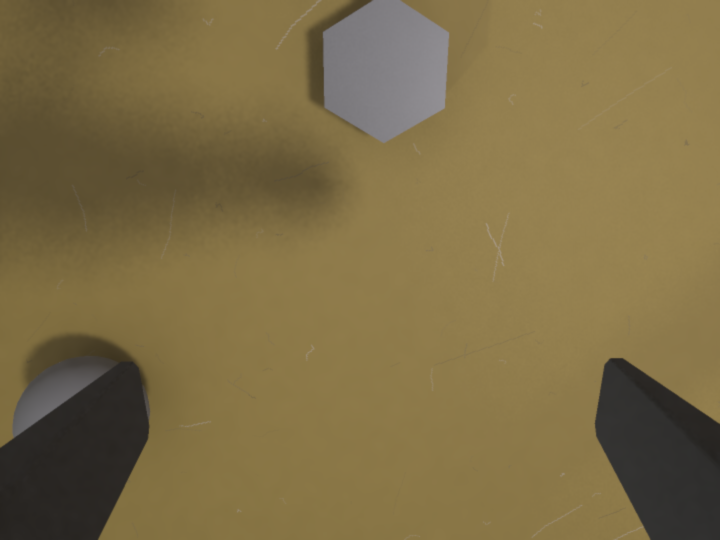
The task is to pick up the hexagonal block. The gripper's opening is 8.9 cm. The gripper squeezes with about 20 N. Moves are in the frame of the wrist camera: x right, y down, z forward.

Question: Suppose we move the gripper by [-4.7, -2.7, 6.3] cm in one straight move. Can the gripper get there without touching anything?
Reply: Yes.

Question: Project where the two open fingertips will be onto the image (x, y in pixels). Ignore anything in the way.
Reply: [73, 263] and [358, 260]

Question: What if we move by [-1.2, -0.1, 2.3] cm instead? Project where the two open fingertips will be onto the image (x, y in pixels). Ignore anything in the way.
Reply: [130, 370] and [504, 368]

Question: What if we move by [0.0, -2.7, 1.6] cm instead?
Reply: [171, 261] and [568, 257]

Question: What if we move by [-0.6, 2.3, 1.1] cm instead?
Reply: [139, 490] and [550, 488]

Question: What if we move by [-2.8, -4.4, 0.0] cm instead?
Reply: [4, 172] and [457, 166]

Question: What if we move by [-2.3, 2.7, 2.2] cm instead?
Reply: [85, 488] and [462, 487]

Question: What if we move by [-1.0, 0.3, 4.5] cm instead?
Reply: [172, 370] and [492, 367]
